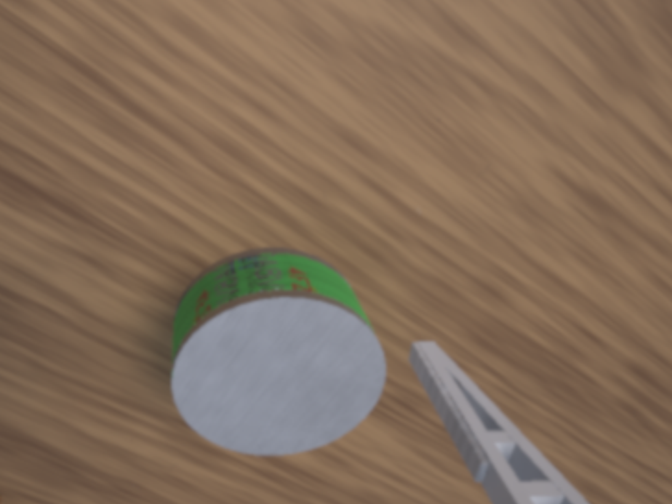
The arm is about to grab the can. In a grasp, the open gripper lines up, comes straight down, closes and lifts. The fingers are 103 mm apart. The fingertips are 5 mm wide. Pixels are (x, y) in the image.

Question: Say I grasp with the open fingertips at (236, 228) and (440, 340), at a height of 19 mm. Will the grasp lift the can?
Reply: No
